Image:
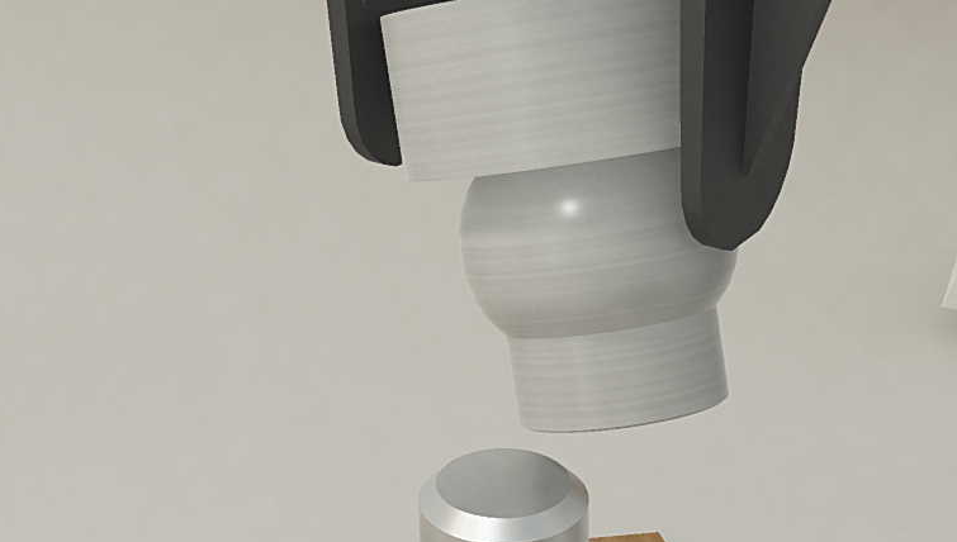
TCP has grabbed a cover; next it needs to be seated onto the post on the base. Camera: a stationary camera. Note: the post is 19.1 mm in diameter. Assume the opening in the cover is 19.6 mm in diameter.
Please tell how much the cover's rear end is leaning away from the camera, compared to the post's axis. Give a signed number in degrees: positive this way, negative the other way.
19
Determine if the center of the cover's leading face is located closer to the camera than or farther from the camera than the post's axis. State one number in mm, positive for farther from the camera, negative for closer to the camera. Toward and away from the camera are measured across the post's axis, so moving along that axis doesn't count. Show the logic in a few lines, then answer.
Leading end at (623, 409), post at (503, 482)
Gap along the axis ≈ 5.9 mm
Pushed straight on, it lands at (622, 455)
Its miss has a component of 28.4 px farther from the camera
Scale that way ≈ 4.56 px/mm
Offset = 28.4 / 4.56 = 6.2 mm
Final answer: 6.2
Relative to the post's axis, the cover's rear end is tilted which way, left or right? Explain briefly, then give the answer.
Leading end at (623, 409)
30 mm back along its center line: (585, 145)
If it were straight, that would be at (628, 162)
The difference has a component of 41.5 px left
At about 9.25 px/mm, that's 41.5 / 9.25 = 4.5 mm
Its rear end leans asin(4.5 / 30) = 9° that way, so its leading end points right
Final answer: left
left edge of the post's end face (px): (435, 481)
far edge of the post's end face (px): (505, 448)
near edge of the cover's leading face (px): (620, 429)
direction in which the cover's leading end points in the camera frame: [0.15, 0.98, 0.11]
